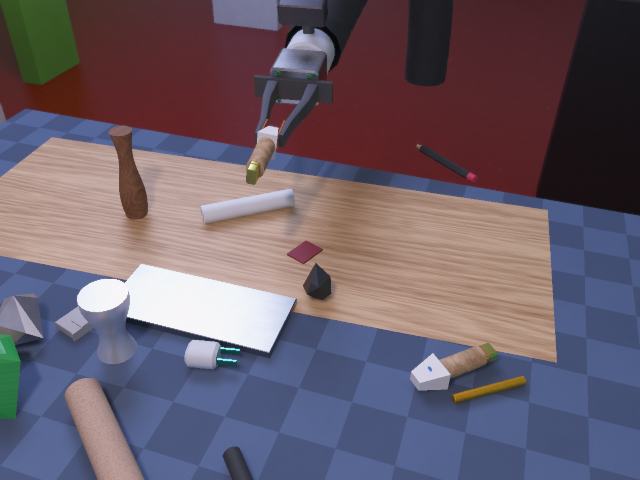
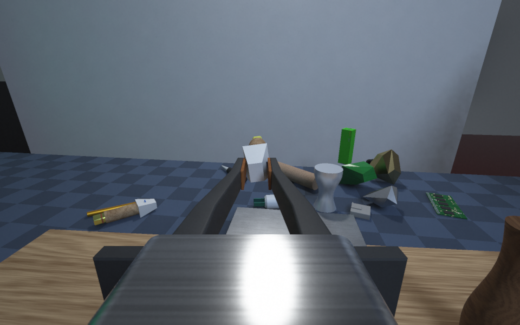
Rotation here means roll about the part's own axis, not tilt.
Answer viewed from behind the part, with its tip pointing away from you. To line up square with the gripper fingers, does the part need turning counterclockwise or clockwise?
Clockwise
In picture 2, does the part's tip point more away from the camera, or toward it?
Away
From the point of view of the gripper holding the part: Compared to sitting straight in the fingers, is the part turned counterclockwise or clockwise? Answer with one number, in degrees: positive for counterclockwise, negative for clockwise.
7
